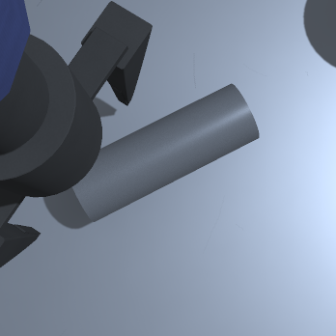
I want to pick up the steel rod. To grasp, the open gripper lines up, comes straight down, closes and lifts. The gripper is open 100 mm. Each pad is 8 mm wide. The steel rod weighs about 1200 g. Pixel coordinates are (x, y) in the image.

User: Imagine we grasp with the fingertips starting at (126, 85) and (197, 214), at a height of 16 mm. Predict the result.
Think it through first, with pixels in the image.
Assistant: Way in: clear.
The fingers overlap it by 25 mm from their tips.
Width at the pads: 40 mm
Once gripped, the pads press on it head-on.
Weight: about 1200 g
Center of mass: (163, 151), 1 mm horizontally from the middle of where it's gripped
The pads can hold that.
Answer: It's held firmly, and lifts cleanly.
